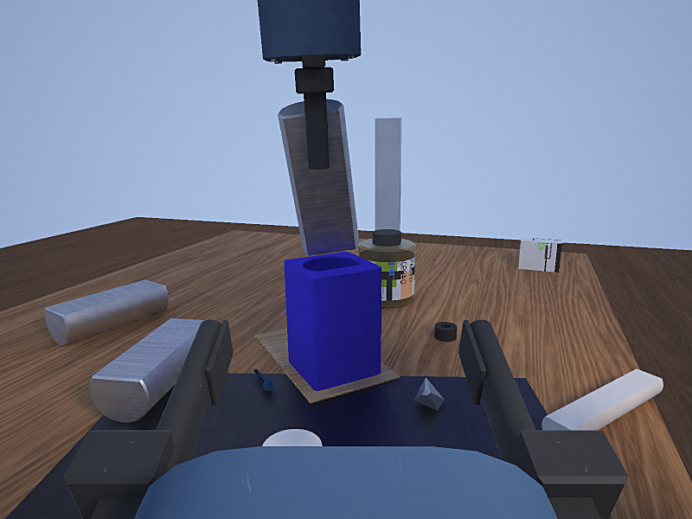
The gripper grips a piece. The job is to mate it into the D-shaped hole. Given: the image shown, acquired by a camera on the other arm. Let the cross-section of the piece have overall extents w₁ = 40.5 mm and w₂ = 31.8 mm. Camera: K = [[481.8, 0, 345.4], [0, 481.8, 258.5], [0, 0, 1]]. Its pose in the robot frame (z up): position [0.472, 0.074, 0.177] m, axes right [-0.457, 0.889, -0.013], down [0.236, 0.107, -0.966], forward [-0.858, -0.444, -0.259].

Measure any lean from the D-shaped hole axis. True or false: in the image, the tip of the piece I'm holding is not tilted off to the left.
True

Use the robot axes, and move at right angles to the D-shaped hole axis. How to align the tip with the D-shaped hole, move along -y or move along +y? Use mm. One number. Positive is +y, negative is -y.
0.0

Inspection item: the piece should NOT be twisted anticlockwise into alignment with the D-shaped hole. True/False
False

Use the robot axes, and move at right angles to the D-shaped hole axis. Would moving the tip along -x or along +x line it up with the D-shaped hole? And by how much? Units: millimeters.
+x, 0.1 mm

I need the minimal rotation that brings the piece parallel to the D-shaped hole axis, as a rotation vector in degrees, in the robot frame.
[3, -18, 0]

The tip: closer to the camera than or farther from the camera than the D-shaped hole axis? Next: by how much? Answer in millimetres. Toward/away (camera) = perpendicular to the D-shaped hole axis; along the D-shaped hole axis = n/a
Hard to tell from this view: probably between 4.0 mm closer and 8.0 mm farther. I'd look again from closer, or from another side.

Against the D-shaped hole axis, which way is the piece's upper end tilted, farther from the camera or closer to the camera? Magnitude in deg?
closer, 17°

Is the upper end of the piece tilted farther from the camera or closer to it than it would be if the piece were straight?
closer

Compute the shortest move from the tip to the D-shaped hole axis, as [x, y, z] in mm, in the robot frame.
[0.1, 0.0, 0.0]

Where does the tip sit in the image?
(331, 245)

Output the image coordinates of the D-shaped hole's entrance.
(331, 263)

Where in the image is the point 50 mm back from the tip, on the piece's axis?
(321, 180)

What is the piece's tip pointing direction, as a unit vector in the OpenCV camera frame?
[0.11, 0.84, 0.54]

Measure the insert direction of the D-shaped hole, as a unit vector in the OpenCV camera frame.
[0.01, 0.97, 0.26]

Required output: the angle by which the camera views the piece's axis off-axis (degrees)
59°

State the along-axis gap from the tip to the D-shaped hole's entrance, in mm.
13.8 mm

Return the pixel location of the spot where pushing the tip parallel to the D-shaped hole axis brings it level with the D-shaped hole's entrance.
(331, 263)

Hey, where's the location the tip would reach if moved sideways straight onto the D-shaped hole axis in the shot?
(331, 245)

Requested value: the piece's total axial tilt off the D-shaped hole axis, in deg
18°
